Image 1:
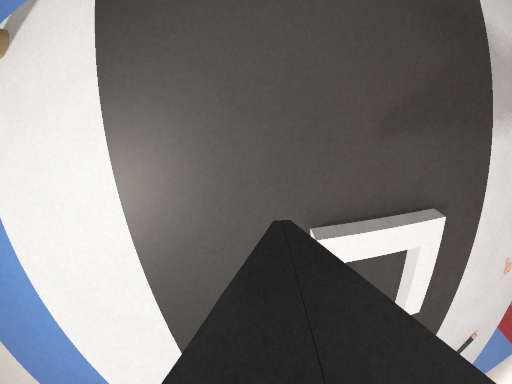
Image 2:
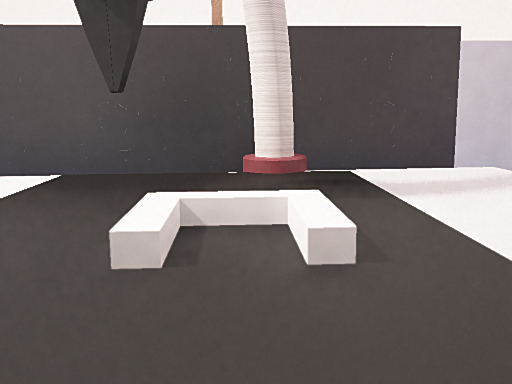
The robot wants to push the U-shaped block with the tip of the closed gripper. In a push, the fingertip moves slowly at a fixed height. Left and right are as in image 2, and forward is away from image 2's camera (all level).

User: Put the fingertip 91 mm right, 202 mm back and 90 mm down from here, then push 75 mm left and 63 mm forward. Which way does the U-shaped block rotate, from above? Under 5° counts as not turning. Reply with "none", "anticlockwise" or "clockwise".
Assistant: clockwise
